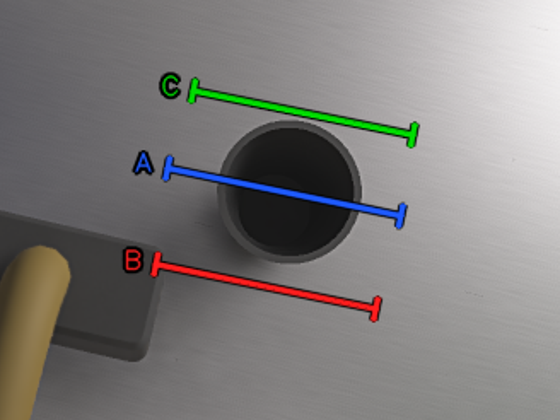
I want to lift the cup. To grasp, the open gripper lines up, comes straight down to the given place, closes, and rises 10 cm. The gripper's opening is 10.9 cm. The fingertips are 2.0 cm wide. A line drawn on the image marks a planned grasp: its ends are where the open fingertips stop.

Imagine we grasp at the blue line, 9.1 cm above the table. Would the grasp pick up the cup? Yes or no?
Yes
